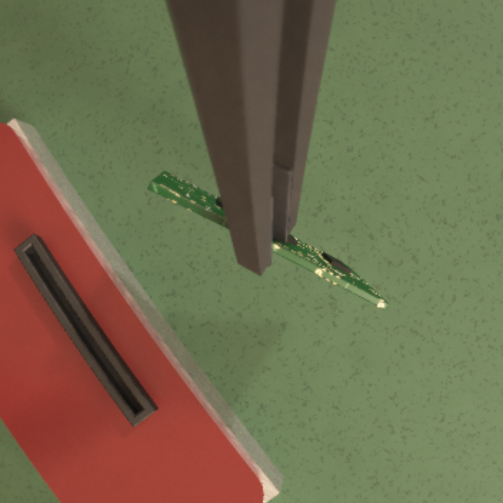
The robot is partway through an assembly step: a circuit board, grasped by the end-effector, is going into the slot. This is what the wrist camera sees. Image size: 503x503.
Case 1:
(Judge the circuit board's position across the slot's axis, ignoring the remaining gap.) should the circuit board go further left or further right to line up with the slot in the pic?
further left
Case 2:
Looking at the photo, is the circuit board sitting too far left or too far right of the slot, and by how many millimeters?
Too far right, 46.3 mm
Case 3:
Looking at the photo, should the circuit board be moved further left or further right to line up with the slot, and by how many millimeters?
Further left, 46.3 mm
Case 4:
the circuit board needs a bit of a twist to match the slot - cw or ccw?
cw
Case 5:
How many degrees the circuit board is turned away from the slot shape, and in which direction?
27° counterclockwise
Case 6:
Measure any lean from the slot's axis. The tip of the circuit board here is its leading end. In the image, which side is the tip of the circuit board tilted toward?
Left
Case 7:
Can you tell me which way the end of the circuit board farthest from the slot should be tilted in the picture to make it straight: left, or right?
Left
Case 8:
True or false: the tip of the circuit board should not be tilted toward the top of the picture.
True
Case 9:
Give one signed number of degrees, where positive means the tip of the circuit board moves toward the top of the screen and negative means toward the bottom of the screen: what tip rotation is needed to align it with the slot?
-22
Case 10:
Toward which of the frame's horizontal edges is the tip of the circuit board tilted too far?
Toward the top edge
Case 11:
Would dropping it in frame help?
Yes
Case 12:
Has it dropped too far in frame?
No
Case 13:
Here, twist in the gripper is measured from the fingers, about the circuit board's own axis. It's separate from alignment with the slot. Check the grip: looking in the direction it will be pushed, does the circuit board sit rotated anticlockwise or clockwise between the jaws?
It sits rotated anticlockwise between the jaws.
